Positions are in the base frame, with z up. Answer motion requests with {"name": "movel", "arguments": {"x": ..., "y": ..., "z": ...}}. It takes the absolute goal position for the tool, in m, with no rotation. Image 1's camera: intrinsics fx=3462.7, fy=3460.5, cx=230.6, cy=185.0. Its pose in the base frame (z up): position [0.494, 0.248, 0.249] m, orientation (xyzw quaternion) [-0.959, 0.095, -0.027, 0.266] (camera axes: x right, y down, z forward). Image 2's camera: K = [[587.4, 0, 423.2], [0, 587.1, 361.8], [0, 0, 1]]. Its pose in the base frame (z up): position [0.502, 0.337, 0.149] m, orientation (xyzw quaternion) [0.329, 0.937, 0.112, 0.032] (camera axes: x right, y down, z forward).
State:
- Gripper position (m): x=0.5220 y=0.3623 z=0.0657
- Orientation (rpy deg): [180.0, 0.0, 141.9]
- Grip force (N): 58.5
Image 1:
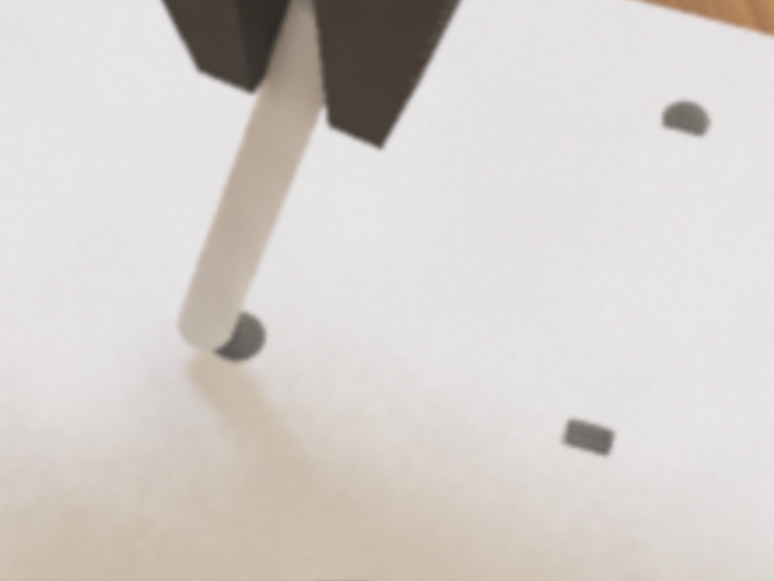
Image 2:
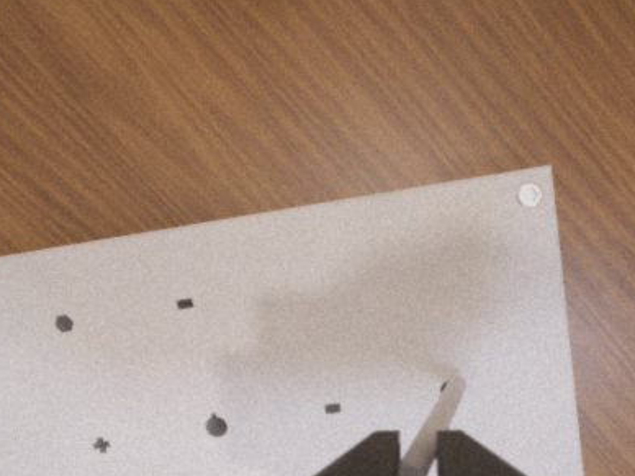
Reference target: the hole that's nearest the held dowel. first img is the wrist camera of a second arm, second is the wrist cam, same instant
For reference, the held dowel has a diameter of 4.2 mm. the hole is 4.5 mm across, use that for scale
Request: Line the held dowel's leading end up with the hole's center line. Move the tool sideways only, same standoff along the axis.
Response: {"name": "movel", "arguments": {"x": 0.5247, "y": 0.3634, "z": 0.0657}}
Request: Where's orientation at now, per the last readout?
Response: [180.0, 0.0, 141.9]
